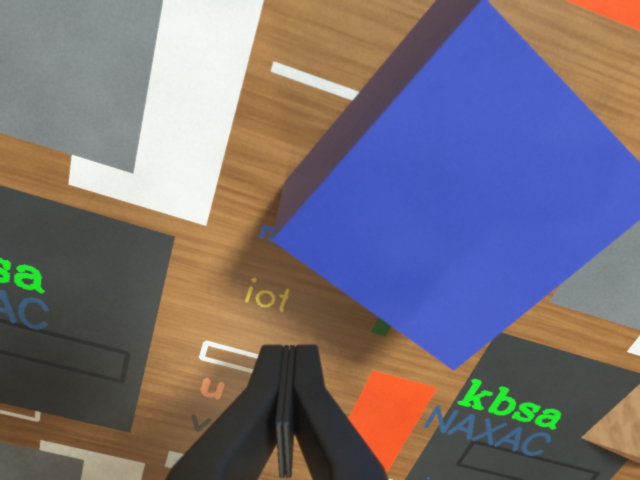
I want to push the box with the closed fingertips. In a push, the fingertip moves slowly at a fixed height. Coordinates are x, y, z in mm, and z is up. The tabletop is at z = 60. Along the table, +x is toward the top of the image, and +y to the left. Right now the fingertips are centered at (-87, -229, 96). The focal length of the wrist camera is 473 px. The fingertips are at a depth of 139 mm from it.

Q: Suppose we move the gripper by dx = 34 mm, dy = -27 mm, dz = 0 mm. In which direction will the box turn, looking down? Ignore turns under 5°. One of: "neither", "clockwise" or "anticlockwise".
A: neither

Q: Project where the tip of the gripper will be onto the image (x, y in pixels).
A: (391, 270)
